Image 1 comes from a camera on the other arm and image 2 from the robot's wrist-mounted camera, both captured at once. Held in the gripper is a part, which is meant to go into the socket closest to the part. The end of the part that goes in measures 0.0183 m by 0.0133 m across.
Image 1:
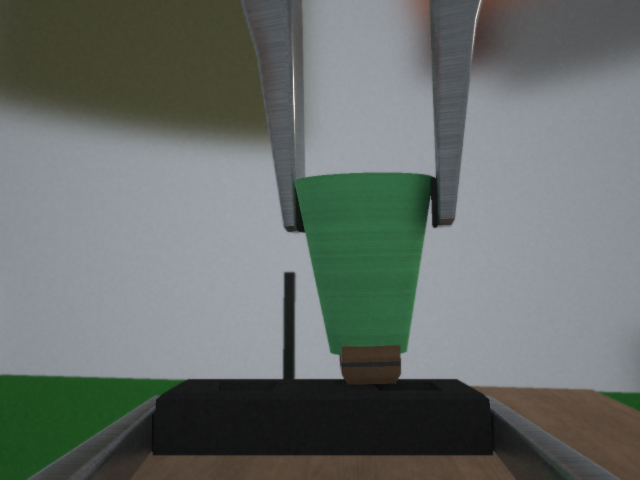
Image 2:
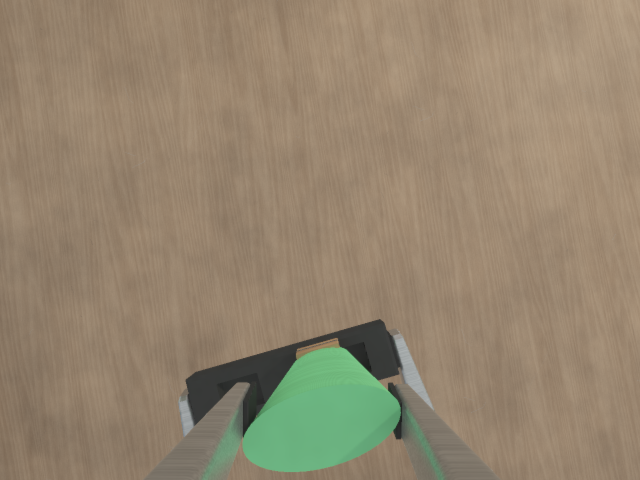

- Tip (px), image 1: (369, 378)
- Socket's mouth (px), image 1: (405, 385)
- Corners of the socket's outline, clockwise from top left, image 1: (372, 381), (430, 381), (443, 390), (378, 390)
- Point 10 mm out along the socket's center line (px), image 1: (404, 352)
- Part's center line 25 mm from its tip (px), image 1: (367, 301)
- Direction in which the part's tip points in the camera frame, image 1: [0.02, 1.00, -0.05]
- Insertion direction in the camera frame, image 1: [0.00, 0.99, -0.15]
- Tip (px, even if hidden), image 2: (321, 355)
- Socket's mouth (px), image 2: (347, 362)
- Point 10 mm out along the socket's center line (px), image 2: (349, 368)
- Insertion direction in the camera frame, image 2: [0.01, 0.08, 1.00]
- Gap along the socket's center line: 0.9 mm
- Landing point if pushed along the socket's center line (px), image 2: (321, 355)
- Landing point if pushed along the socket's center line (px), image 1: (369, 381)
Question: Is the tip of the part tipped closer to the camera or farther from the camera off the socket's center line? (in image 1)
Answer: Farther
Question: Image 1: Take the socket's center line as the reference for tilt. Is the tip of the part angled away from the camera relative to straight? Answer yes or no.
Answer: yes
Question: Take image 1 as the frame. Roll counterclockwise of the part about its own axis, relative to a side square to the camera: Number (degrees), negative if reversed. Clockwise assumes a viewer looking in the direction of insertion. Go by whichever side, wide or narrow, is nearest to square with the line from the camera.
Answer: 7
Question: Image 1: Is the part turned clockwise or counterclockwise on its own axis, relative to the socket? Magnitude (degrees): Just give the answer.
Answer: 0 deg
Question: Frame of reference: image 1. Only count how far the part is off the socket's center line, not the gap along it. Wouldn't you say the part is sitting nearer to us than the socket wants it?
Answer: No
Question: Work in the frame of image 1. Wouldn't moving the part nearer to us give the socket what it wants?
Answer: Yes
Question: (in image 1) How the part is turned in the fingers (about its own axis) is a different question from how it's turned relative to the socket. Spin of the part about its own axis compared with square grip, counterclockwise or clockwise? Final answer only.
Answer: Counterclockwise
